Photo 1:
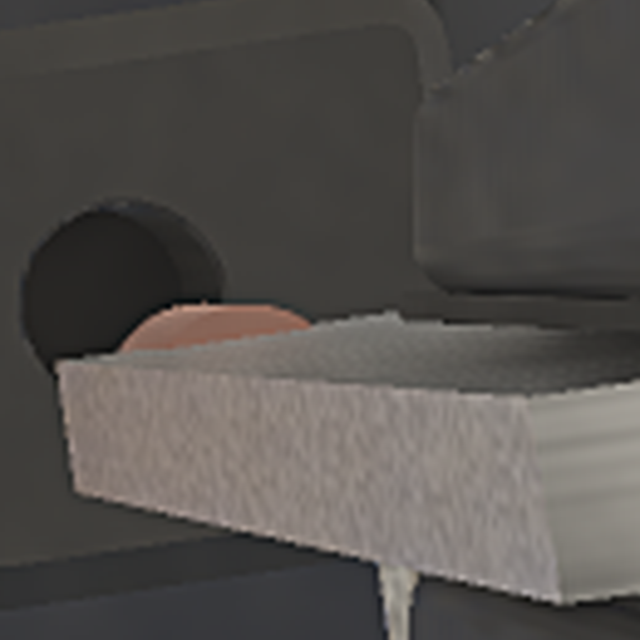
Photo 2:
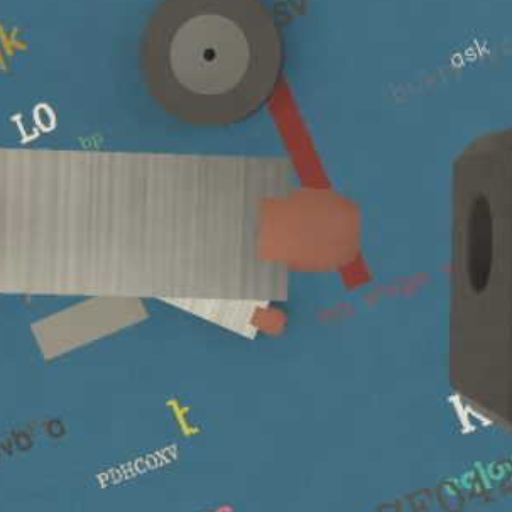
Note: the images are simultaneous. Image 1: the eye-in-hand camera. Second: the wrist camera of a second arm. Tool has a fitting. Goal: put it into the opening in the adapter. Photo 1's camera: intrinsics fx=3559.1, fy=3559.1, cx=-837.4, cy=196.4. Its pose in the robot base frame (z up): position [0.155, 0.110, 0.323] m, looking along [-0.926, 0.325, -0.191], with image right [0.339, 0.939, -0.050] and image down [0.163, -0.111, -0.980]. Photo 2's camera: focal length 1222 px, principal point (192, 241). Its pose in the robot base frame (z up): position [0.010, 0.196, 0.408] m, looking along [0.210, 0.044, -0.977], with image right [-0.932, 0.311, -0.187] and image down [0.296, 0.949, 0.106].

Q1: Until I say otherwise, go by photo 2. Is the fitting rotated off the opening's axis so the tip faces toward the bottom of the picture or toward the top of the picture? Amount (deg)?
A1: down, 1 degree
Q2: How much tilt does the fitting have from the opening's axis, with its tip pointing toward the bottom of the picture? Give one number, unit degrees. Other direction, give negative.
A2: +1
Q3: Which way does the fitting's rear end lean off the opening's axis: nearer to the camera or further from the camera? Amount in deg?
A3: nearer, 1 degree
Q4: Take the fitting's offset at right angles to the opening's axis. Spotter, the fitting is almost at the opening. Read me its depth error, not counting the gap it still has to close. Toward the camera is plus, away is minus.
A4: -4.0 mm
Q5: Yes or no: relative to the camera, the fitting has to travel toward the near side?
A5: Yes
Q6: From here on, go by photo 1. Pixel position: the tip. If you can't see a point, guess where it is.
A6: (187, 398)
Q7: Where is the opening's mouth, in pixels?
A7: (123, 305)
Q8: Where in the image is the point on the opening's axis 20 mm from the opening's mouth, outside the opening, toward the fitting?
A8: (245, 311)
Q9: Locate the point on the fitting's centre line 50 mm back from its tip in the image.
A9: (605, 441)
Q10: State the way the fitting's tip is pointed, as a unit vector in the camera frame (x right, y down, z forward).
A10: [0.02, 0.03, 1.00]
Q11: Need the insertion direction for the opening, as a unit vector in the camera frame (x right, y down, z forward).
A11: [0.00, 0.02, 1.00]
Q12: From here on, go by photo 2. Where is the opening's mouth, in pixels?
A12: (478, 242)
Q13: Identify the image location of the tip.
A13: (354, 231)
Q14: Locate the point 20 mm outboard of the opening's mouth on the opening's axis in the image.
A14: (281, 239)
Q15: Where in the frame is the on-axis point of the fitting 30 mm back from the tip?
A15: (65, 222)
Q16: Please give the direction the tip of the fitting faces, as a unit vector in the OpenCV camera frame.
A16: [1.00, 0.03, 0.04]
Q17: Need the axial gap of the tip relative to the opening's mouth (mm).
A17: 12.0 mm
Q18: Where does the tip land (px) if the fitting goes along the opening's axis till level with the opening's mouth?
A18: (469, 233)
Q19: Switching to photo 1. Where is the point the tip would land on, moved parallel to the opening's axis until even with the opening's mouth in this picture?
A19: (118, 388)
